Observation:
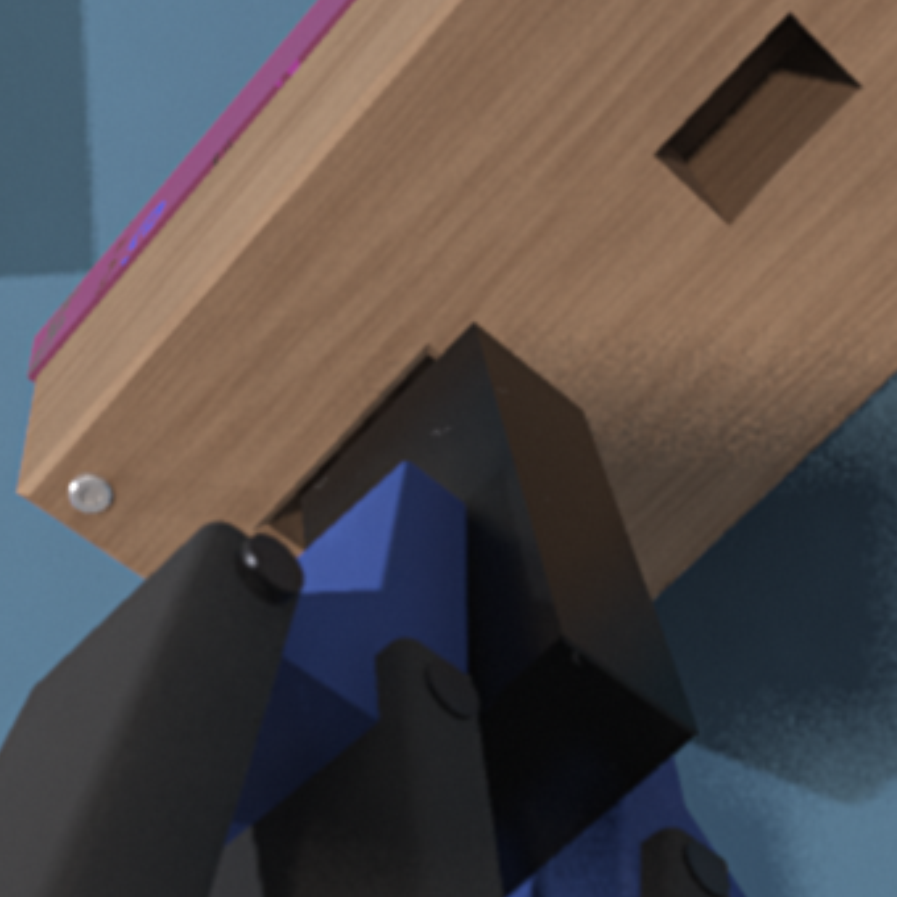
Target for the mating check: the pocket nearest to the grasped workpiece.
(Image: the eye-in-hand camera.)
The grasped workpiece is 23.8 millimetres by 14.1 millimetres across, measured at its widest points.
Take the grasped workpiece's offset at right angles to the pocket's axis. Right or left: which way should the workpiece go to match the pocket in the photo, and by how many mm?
Left, 4.4 mm
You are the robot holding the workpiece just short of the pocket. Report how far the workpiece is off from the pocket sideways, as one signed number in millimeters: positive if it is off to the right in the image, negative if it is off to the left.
+4.4 mm
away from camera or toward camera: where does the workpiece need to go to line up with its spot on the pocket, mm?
away from camera, 13.3 mm
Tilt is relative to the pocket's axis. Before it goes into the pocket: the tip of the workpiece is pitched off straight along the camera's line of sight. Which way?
Toward the lens
